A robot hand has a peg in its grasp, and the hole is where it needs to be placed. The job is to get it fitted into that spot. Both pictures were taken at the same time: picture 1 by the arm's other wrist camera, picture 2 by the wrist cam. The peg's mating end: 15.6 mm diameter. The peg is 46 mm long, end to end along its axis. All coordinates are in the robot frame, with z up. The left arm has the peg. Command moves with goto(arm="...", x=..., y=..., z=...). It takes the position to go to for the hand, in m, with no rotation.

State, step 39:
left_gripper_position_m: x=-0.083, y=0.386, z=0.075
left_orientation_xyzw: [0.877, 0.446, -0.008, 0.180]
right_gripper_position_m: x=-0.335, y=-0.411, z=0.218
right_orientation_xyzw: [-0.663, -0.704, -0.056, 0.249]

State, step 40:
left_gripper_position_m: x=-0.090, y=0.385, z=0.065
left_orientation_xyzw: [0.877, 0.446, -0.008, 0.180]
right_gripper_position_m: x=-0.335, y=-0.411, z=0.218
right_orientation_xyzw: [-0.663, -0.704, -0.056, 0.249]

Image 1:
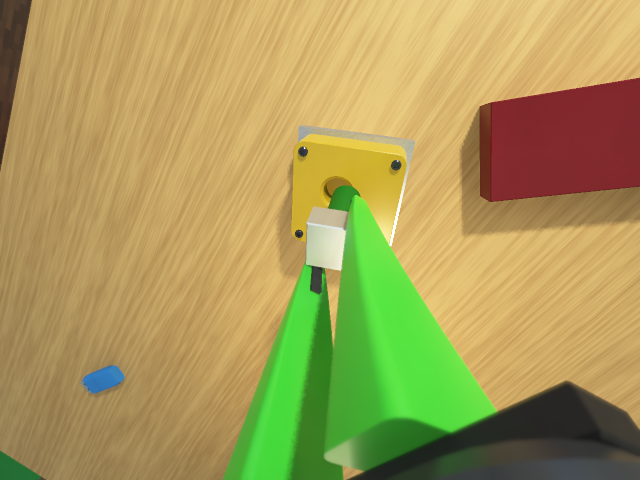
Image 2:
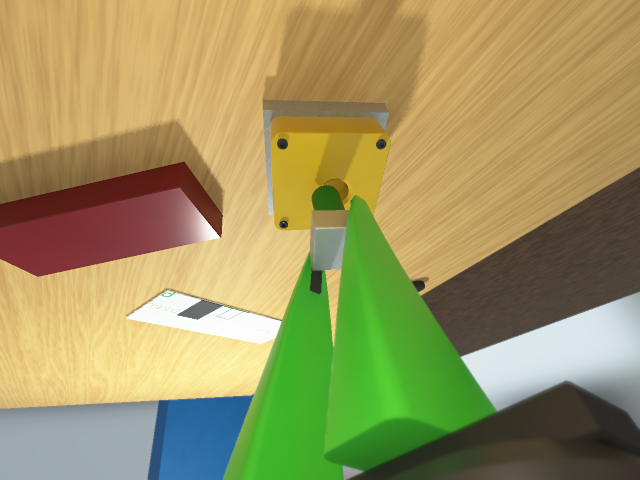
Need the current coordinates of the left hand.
x=-0.090, y=0.385, z=0.065

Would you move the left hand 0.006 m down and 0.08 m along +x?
goto(arm="left", x=-0.010, y=0.385, z=0.059)
